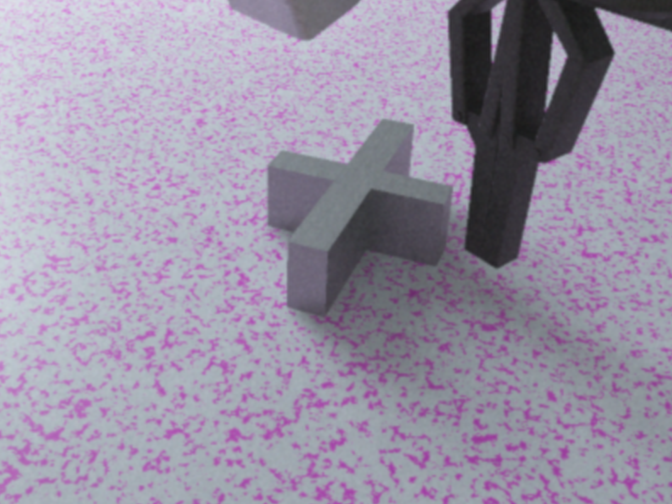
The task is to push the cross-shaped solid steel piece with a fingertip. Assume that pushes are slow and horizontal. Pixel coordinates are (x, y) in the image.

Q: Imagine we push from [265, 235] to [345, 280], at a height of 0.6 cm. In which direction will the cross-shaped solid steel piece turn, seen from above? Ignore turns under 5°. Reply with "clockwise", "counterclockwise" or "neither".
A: counterclockwise

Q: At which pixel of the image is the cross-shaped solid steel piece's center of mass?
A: [356, 206]

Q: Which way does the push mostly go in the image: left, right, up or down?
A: right
